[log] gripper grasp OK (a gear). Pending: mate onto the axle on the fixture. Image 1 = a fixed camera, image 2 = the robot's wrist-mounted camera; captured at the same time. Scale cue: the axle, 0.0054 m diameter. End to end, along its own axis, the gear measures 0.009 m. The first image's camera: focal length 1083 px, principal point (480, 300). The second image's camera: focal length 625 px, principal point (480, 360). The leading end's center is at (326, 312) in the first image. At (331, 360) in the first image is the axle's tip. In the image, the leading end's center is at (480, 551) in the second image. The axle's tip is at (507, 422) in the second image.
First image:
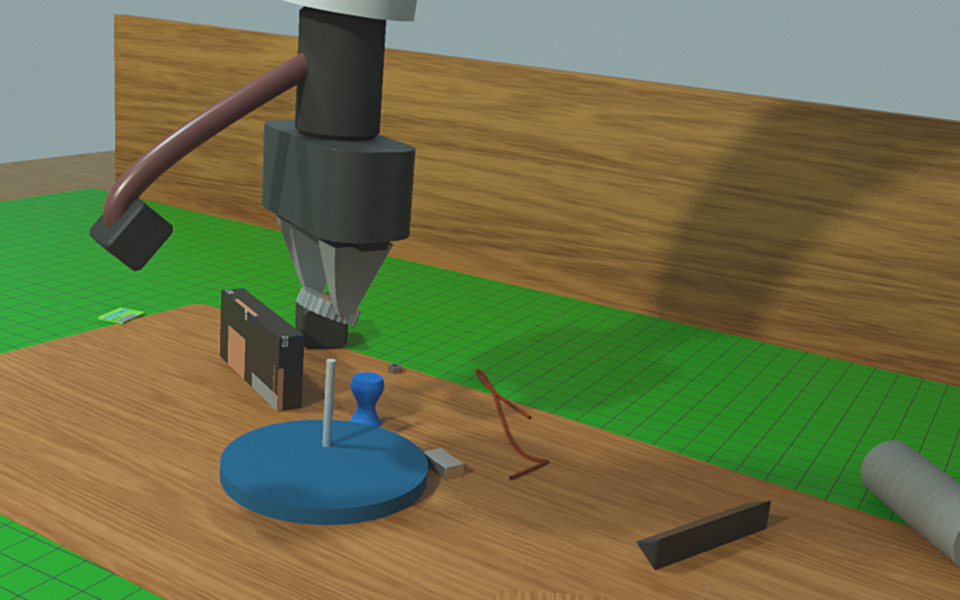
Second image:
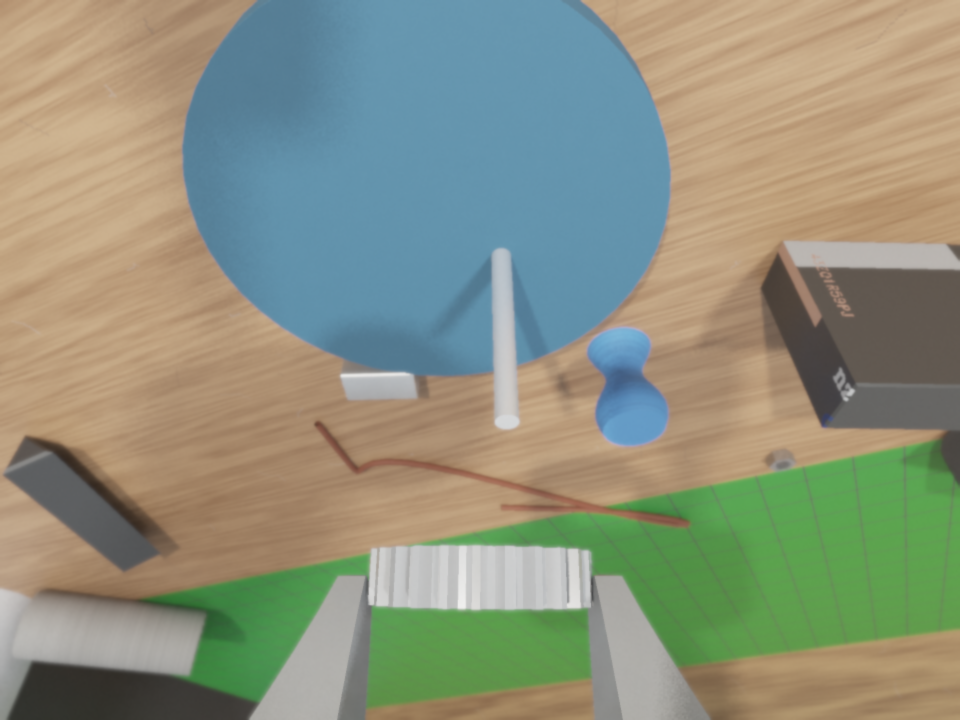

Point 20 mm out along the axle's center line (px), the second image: (509, 504)
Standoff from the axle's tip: 33.2 mm
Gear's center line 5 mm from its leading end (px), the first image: (329, 305)
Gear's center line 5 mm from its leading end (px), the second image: (480, 581)
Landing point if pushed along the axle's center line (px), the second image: (480, 400)
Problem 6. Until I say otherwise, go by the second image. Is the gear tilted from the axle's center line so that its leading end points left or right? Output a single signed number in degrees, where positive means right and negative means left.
1
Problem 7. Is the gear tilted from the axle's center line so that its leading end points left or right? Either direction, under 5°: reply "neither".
neither
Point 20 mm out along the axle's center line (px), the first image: (332, 329)
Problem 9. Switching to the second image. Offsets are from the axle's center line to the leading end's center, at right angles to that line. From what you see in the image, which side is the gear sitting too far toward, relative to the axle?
The left
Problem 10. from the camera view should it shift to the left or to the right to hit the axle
to the right
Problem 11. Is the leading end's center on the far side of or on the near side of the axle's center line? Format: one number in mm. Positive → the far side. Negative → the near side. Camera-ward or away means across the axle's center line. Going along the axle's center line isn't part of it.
-8.0
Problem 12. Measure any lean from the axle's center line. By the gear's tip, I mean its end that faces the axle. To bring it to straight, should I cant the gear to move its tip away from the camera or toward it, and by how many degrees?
Tip away from the camera, 22°
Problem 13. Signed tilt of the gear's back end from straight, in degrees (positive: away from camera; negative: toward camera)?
+22°
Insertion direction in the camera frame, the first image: [-0.09, 0.96, 0.28]
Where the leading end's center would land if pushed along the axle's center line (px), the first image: (323, 365)
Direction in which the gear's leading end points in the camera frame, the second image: [0.01, -0.94, 0.33]
